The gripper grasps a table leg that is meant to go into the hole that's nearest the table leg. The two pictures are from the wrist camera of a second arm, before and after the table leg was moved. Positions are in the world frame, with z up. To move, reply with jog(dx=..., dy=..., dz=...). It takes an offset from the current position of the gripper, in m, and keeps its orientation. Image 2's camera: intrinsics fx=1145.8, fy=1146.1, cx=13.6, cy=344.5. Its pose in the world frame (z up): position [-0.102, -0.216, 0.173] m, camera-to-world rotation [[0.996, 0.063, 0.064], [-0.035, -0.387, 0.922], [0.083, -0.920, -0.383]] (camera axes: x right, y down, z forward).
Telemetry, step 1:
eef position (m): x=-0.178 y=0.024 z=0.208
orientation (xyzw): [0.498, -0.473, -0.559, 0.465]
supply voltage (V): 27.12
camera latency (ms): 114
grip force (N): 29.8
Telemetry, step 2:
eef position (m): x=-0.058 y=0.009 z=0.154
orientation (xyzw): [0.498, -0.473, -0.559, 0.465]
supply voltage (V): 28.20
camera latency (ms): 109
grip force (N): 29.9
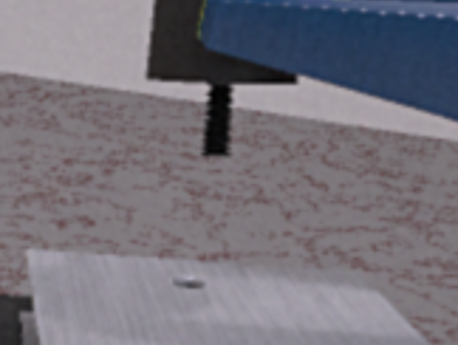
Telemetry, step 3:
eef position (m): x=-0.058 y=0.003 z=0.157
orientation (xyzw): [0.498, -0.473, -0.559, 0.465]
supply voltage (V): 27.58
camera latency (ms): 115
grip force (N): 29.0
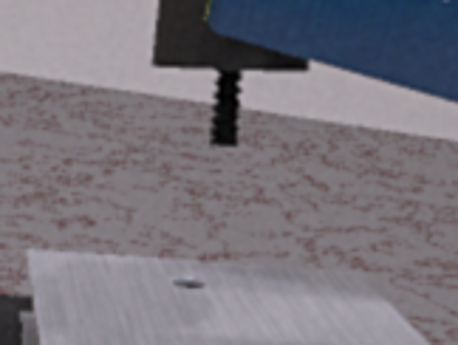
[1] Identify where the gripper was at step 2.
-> x=-0.058 y=0.009 z=0.154
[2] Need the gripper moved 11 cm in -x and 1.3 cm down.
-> jog(dx=-0.110, dy=0.000, dz=-0.013)
